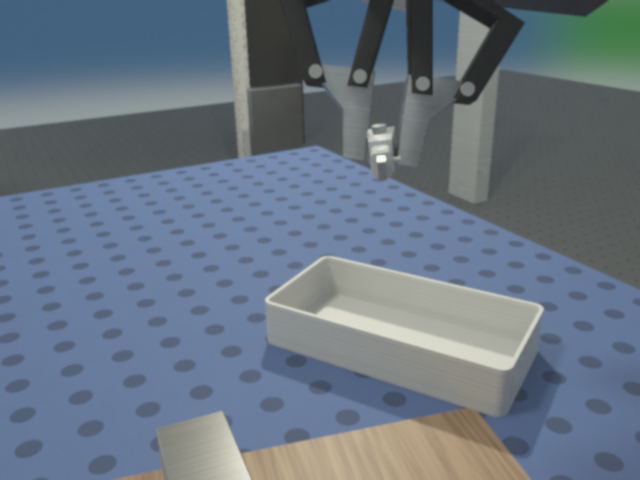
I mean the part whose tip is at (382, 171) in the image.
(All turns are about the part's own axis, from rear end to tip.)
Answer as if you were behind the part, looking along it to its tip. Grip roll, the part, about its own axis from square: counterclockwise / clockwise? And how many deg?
clockwise, 14 degrees

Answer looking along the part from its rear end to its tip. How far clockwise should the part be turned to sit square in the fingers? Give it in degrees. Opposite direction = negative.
-14

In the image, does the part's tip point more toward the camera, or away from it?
toward

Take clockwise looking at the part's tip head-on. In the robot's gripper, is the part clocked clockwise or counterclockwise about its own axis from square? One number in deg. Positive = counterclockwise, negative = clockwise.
14
